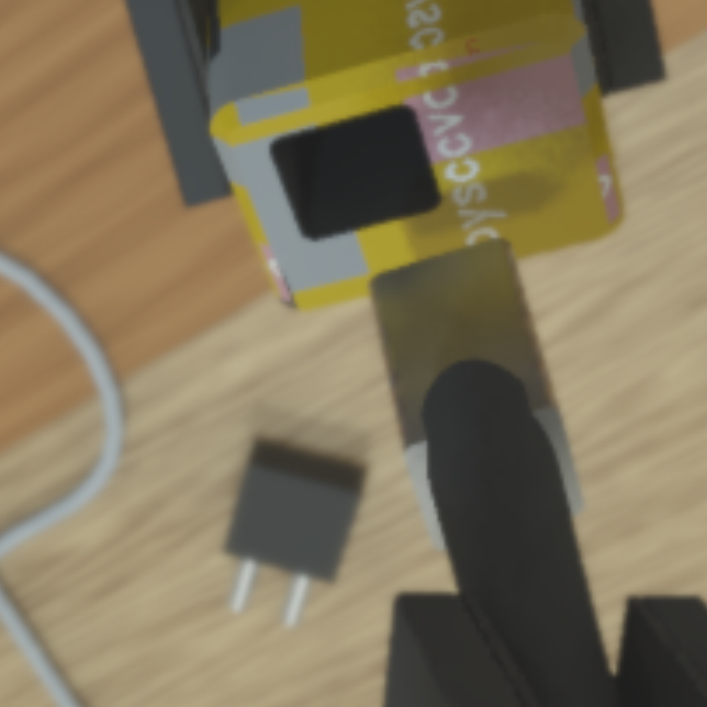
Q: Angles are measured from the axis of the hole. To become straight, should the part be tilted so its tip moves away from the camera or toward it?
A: It should be tilted so its tip moves toward the camera.
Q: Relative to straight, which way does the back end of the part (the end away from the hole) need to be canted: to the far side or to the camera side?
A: Far side
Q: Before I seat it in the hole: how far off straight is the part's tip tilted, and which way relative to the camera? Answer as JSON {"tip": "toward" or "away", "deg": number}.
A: {"tip": "away", "deg": 6}
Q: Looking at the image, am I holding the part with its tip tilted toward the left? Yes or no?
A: Yes
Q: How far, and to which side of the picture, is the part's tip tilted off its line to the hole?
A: 4° to the left
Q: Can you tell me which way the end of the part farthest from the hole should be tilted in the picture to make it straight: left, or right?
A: Left
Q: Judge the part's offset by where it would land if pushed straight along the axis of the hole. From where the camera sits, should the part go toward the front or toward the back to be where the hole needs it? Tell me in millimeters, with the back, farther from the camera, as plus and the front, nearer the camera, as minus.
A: -4.8 mm
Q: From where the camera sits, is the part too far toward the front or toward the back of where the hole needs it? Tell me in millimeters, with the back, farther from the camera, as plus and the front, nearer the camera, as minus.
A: +4.8 mm
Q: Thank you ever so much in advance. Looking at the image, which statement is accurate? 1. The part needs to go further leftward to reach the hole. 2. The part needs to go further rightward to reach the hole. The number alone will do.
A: 1
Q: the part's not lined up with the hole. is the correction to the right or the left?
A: to the left
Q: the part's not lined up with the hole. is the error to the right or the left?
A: to the right
